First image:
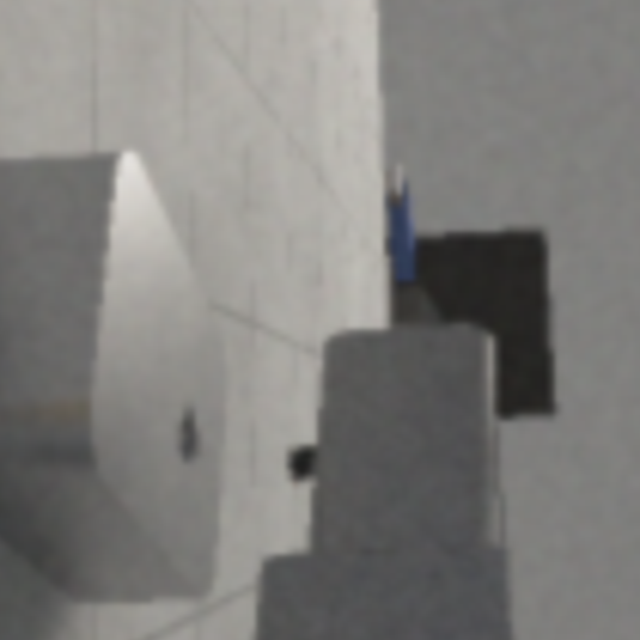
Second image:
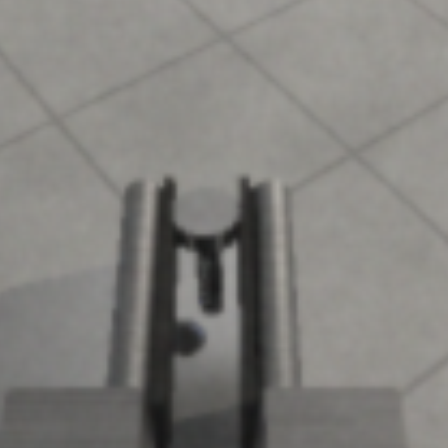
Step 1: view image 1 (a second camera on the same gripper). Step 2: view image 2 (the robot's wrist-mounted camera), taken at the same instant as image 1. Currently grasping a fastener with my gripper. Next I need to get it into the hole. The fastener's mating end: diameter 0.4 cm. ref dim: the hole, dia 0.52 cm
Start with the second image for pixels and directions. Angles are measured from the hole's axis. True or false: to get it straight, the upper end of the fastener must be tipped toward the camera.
True
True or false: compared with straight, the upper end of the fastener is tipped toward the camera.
False
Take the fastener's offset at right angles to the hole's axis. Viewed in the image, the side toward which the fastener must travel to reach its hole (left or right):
Left
